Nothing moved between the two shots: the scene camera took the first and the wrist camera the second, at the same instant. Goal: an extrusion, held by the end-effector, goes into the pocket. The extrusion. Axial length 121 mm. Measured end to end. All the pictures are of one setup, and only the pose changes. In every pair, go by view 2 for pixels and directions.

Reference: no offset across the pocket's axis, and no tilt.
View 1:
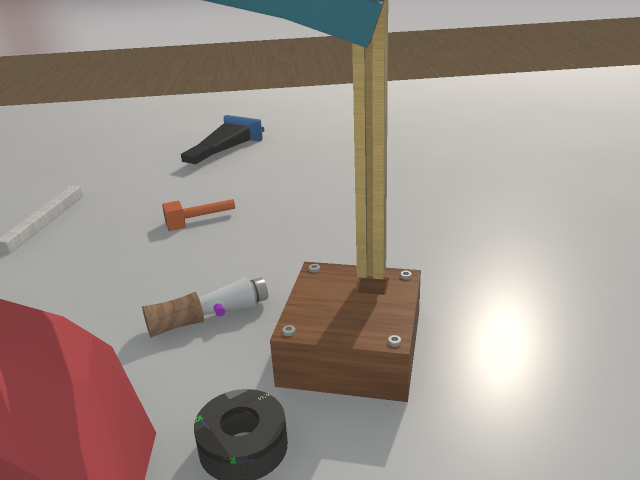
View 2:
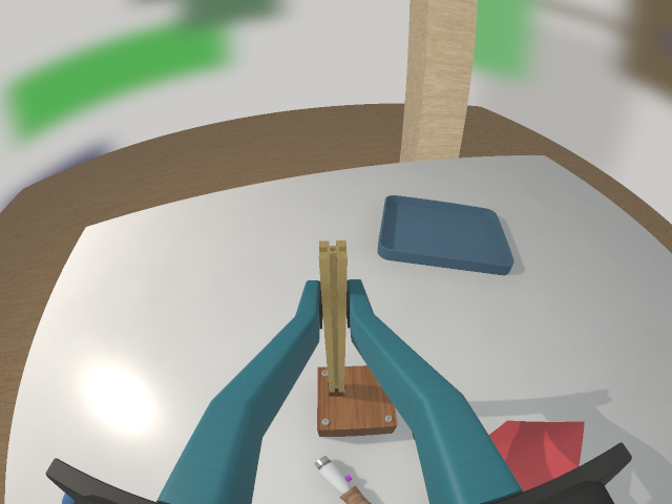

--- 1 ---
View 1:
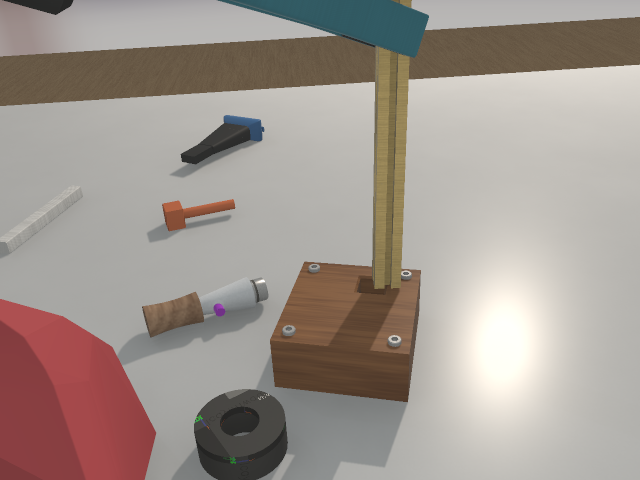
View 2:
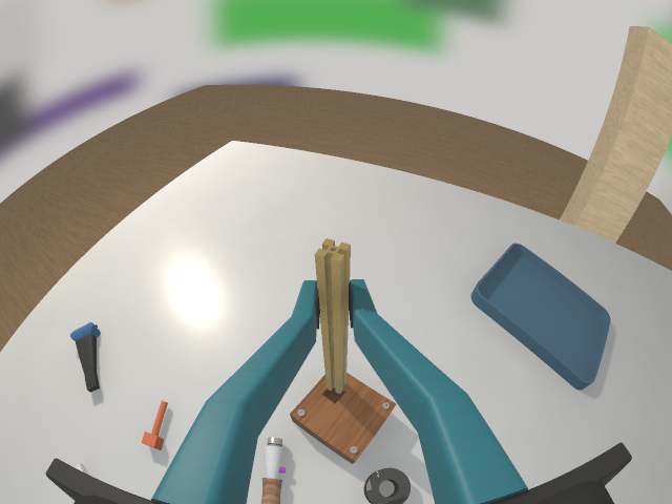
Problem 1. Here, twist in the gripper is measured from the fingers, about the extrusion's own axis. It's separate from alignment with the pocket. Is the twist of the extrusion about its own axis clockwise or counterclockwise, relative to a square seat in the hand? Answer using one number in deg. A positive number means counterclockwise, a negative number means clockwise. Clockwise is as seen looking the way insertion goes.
-24
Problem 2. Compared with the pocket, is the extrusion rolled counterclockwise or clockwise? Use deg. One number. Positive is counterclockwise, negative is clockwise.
14
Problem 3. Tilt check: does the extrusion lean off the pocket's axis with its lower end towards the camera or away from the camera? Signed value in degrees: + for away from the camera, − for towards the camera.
-3

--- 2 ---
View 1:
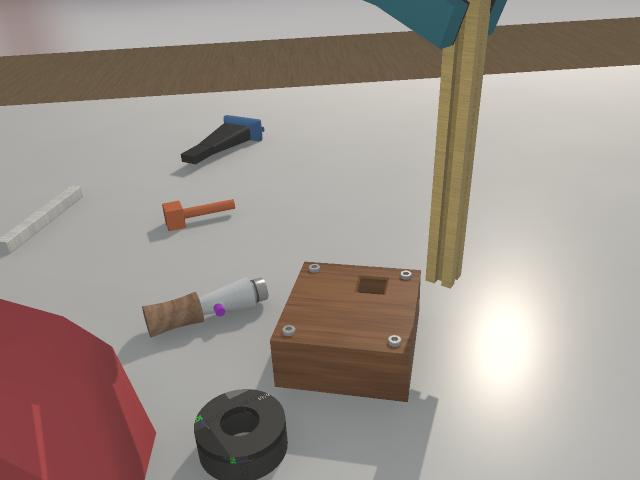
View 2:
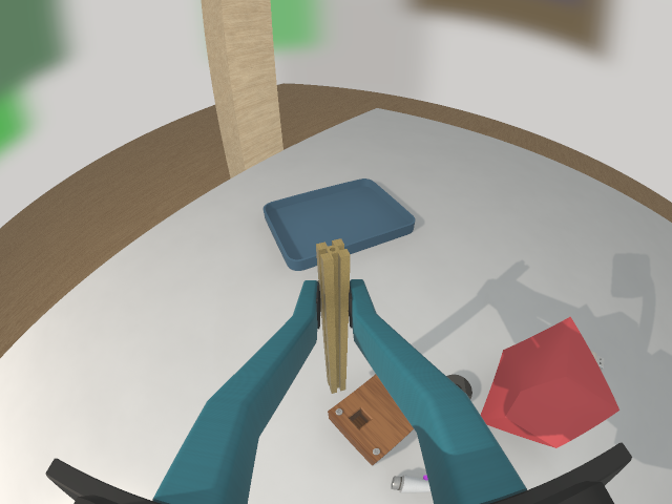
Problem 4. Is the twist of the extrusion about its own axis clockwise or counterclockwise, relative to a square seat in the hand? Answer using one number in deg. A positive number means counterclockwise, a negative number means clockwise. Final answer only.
17
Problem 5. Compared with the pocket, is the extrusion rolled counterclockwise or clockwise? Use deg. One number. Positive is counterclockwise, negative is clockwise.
-21
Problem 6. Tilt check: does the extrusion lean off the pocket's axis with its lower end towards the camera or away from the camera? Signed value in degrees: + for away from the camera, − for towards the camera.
-2

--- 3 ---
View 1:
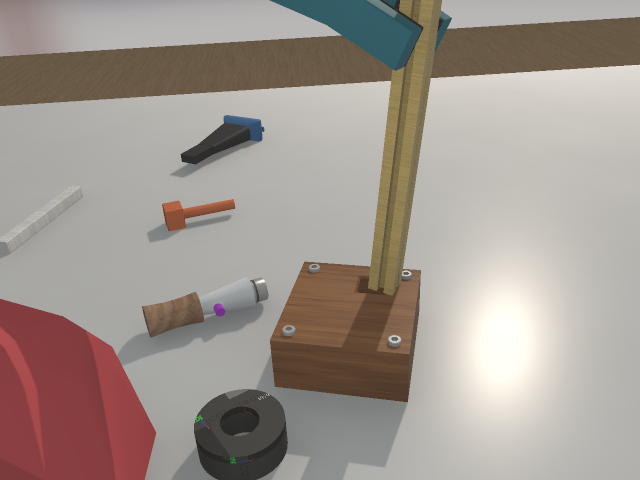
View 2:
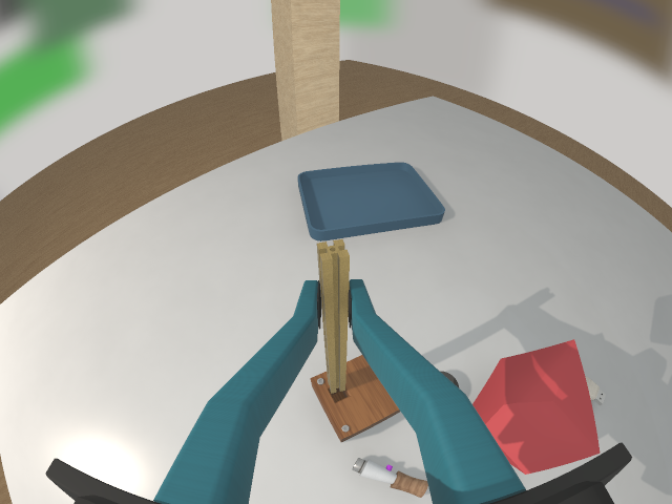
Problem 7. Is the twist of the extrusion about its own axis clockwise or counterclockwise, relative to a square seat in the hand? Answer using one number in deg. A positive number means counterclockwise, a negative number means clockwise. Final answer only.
12
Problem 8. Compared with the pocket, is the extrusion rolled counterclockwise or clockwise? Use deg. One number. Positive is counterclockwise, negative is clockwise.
-13
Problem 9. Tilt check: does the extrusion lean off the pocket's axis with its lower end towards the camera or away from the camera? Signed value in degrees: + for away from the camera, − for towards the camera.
-6

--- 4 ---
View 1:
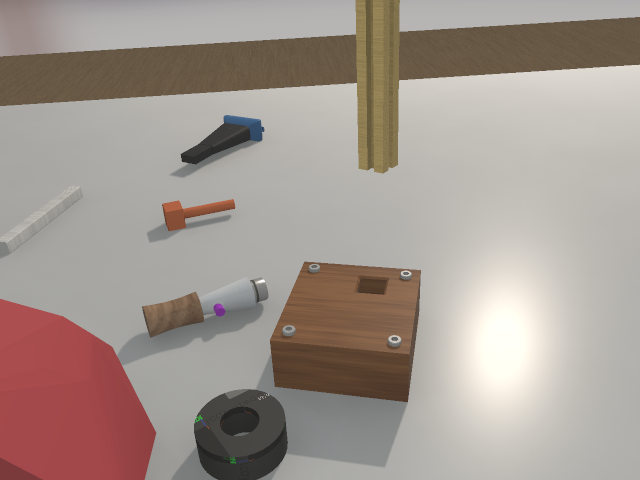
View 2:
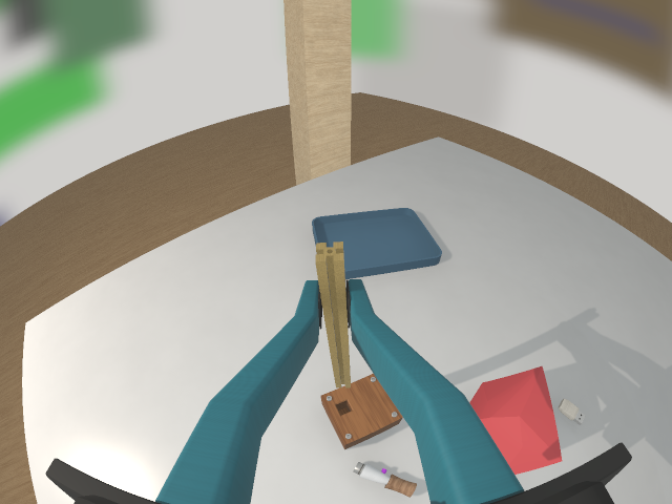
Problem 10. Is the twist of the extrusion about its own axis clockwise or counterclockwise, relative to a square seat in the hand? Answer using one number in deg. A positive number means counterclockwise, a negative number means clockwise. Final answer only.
-1
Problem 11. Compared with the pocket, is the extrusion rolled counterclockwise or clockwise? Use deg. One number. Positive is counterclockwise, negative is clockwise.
-24
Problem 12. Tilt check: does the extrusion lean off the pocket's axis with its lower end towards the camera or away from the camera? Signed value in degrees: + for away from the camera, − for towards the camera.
2
